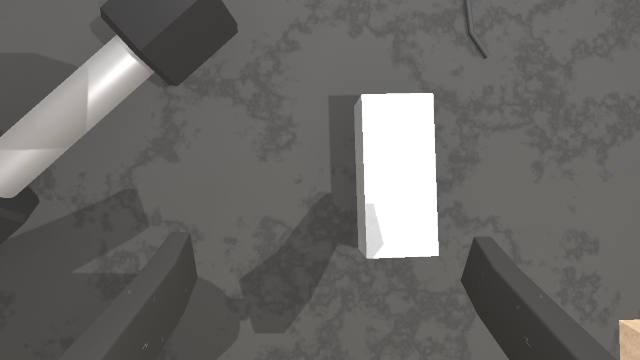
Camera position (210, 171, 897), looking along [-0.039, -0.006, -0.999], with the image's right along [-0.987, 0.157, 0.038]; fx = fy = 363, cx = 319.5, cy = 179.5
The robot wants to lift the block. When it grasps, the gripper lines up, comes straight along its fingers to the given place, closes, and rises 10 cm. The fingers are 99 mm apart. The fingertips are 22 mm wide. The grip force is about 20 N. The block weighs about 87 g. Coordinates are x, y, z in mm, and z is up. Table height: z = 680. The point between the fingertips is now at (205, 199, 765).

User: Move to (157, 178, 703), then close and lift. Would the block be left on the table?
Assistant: No
